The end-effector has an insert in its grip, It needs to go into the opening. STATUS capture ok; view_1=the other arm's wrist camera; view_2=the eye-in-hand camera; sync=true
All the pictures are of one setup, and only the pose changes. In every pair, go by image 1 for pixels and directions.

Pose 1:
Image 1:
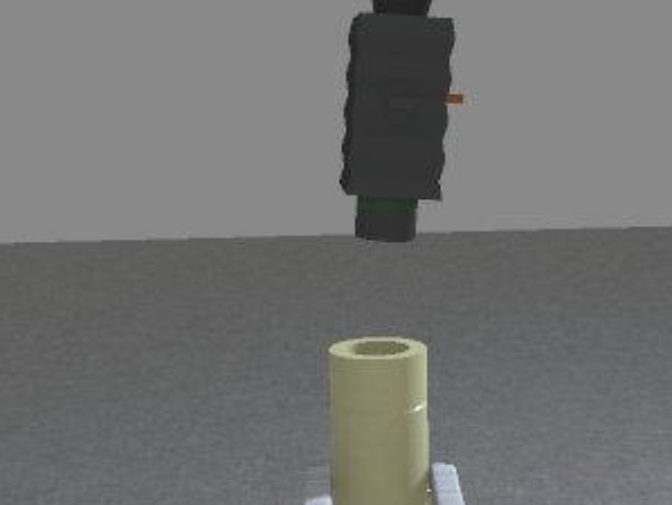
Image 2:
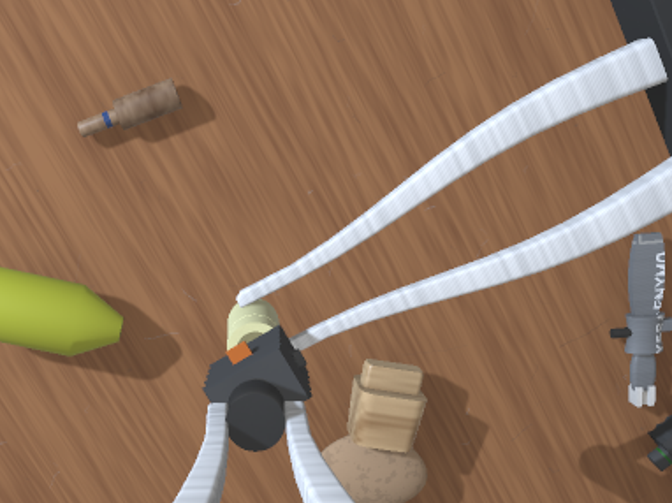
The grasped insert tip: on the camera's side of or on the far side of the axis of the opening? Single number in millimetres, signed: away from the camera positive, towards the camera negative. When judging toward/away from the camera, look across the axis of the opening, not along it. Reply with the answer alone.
-1

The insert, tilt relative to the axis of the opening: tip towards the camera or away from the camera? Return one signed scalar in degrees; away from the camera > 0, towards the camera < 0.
0
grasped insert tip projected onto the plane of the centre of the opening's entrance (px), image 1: (387, 349)
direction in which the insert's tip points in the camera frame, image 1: [-0.06, 0.97, 0.23]

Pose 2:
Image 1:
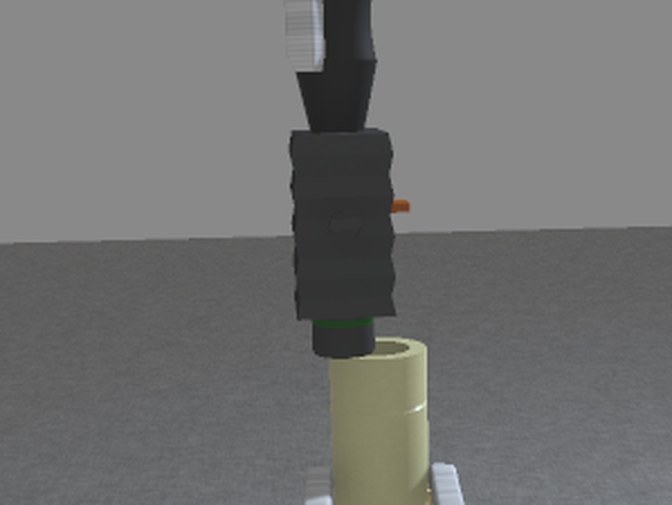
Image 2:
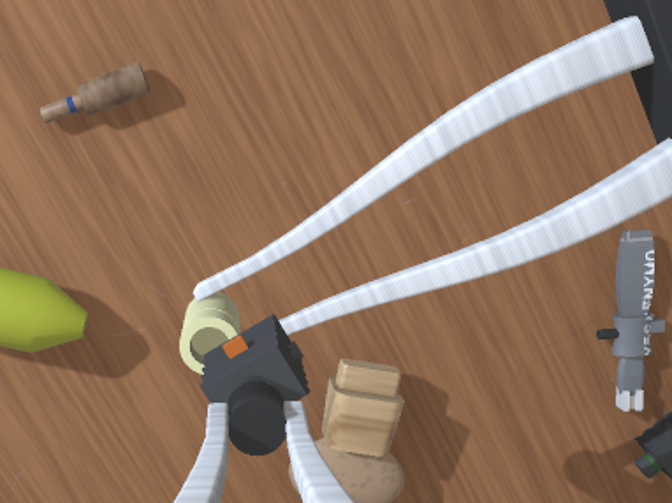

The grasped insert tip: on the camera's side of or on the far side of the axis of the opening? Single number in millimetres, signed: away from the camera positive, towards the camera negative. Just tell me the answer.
-9

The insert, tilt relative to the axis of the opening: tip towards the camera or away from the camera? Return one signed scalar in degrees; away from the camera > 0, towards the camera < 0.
0
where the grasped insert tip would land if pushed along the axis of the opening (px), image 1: (344, 363)
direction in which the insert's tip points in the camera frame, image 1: [0.03, 0.97, 0.23]

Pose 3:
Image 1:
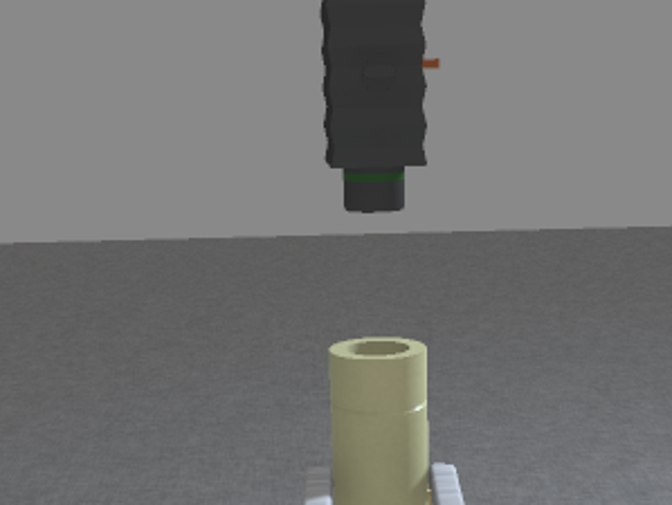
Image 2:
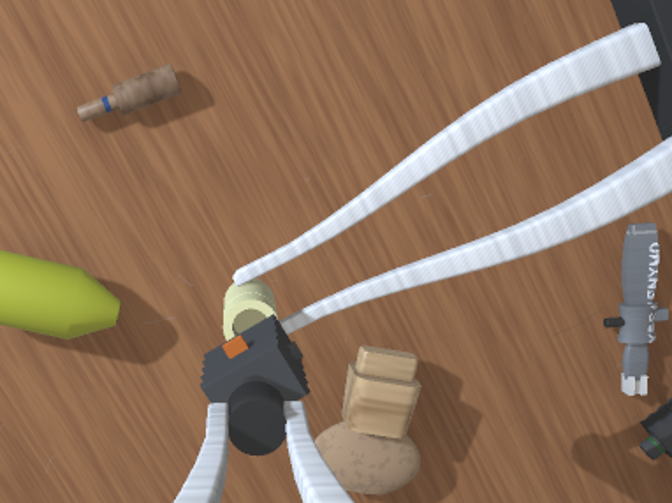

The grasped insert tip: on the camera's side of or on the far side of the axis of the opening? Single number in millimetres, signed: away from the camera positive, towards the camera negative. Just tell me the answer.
0

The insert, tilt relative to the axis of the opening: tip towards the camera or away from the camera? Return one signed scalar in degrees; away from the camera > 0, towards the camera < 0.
0
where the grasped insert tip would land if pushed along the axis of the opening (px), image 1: (377, 348)
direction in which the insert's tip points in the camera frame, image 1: [0.03, 0.97, 0.23]

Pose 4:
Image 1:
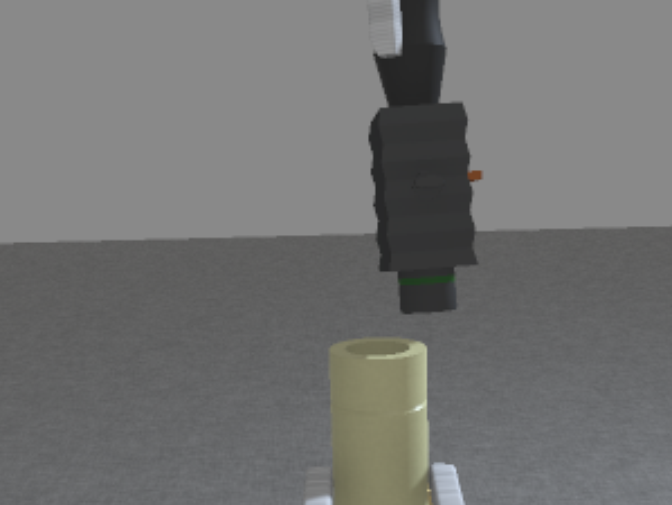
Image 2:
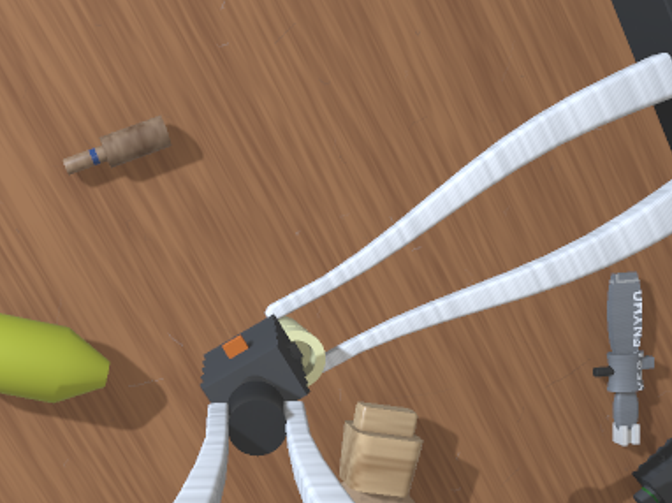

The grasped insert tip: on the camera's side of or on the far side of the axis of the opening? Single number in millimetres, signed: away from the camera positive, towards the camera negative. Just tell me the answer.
+9

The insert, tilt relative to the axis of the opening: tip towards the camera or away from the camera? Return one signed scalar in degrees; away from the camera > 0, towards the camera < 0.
-8
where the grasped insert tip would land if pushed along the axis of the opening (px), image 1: (429, 334)
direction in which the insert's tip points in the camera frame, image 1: [0.08, 0.99, 0.08]
